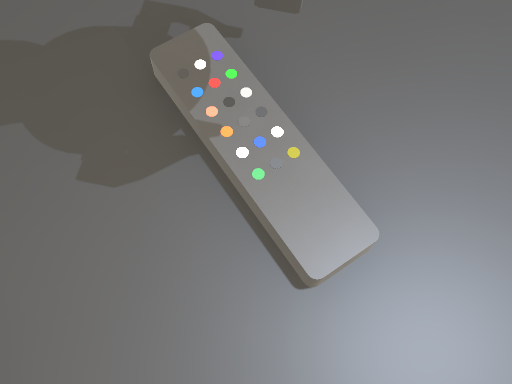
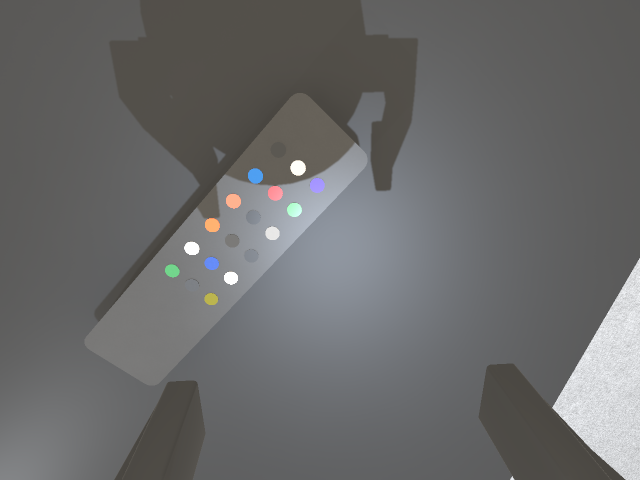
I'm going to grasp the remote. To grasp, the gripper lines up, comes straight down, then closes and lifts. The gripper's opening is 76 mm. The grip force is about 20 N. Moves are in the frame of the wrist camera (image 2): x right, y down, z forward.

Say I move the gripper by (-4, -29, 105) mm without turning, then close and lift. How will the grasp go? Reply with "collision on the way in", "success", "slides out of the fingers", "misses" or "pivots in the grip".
collision on the way in

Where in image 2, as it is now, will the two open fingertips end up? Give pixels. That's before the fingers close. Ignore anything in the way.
(255, 268) and (393, 263)
